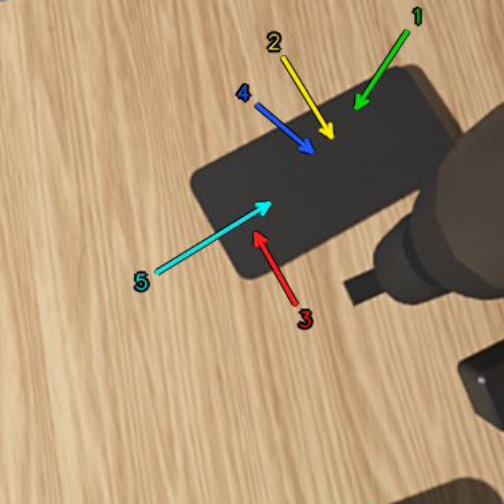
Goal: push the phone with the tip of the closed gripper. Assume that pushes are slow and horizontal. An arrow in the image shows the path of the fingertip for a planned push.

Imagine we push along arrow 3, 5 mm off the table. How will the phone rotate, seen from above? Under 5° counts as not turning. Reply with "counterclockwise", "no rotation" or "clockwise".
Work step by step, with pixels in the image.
The push goes from (295, 303) to (255, 233).
In the image, it goes mostly up.
The center of mass is at (324, 170).
The push's line passes left of the center of mass.
Pushing up, left of the center of mass, turns it clockwise.
Answer: clockwise
